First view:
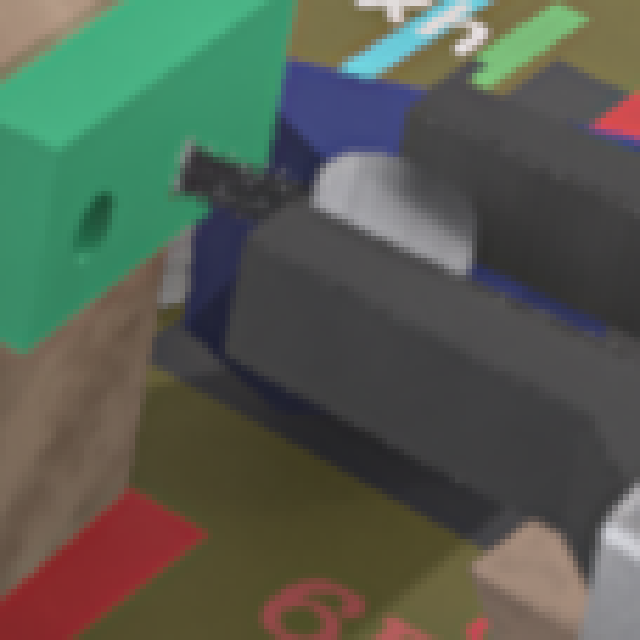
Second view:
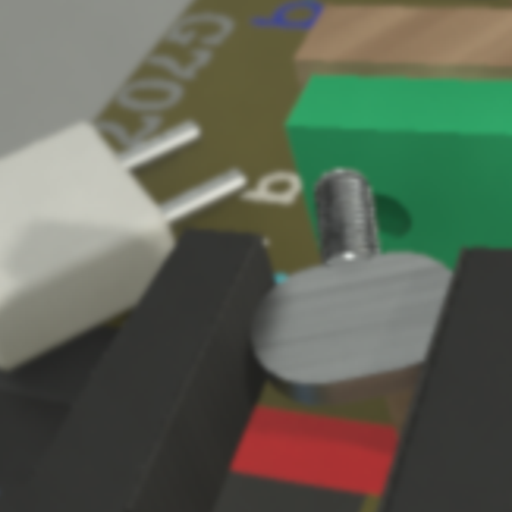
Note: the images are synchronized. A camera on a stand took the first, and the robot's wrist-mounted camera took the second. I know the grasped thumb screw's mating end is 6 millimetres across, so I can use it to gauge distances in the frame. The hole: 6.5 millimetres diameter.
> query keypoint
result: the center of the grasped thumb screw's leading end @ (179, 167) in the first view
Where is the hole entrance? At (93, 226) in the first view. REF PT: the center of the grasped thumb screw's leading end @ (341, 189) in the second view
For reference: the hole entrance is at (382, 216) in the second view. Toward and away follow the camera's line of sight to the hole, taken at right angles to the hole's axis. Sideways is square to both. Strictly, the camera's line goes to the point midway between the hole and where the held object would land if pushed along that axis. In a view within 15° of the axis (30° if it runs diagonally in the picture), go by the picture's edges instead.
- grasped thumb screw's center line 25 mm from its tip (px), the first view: (455, 262)
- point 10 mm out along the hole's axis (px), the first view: (189, 272)
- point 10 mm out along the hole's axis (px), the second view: (358, 277)
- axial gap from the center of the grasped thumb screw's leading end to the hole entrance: 7.5 mm
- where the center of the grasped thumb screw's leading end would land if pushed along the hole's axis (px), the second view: (362, 145)
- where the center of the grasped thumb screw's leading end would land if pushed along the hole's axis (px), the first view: (107, 133)
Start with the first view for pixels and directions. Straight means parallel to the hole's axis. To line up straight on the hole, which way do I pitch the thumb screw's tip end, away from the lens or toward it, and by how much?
Away from the lens, 20.7°
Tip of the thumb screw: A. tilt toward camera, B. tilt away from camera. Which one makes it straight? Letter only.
B
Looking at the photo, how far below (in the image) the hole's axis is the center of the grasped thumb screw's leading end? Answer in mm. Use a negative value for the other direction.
-7.8
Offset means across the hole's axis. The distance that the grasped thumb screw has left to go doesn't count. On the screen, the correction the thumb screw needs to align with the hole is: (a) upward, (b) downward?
(b) downward
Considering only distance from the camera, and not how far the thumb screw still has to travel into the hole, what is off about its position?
It is too close to the camera
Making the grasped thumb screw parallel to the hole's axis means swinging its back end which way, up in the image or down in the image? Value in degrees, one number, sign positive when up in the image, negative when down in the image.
-6.6
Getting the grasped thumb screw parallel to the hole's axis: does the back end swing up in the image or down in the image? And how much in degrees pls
down, 6.6°
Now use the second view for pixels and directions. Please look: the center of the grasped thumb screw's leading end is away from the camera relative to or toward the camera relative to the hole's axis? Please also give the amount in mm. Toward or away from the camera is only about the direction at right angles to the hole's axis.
toward, 8.3 mm
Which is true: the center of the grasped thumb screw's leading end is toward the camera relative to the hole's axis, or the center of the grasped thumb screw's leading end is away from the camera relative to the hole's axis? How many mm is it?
toward, 8.3 mm
